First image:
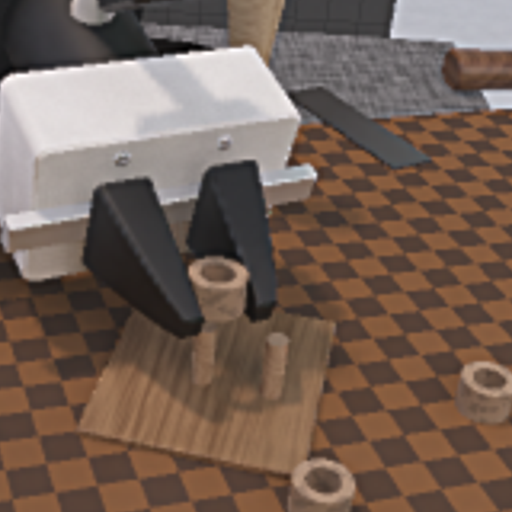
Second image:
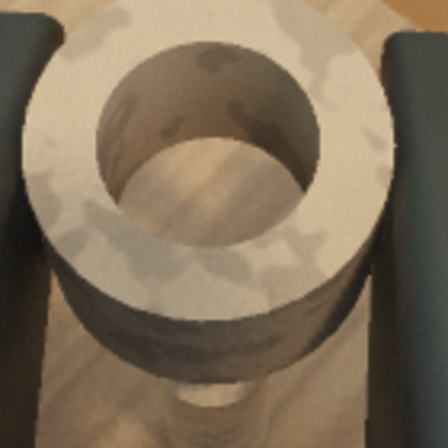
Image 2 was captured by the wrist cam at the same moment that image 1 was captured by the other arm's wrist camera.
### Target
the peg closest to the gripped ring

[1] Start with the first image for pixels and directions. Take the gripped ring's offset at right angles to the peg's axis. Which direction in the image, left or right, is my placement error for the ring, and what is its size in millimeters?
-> Right, 1.9 mm
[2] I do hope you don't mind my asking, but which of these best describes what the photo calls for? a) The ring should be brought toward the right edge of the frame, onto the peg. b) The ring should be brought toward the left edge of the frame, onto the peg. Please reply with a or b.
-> b
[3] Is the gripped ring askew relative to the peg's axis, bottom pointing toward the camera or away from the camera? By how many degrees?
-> 0.0 deg
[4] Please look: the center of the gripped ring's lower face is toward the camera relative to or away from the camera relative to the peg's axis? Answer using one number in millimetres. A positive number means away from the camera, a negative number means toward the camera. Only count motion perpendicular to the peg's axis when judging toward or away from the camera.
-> -3.3
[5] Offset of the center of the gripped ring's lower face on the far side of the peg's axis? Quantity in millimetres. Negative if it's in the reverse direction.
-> -3.3
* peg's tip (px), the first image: x=206, y=326
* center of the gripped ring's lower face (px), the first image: x=214, y=305
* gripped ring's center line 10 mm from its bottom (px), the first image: x=217, y=277
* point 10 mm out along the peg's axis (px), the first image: x=209, y=299
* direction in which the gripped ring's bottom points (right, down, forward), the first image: [-0.06, 0.81, 0.59]
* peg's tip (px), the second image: x=212, y=349
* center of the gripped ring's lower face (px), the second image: x=212, y=228
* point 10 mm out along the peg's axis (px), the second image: x=208, y=296
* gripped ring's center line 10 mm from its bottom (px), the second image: x=208, y=154
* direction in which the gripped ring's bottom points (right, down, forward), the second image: [0.01, 0.43, 0.90]
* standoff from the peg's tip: 10.0 mm
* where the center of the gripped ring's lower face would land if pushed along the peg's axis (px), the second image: x=215, y=287
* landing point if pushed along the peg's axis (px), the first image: x=212, y=333
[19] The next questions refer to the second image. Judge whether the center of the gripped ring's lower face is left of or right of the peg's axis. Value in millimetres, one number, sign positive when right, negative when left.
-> 0.4
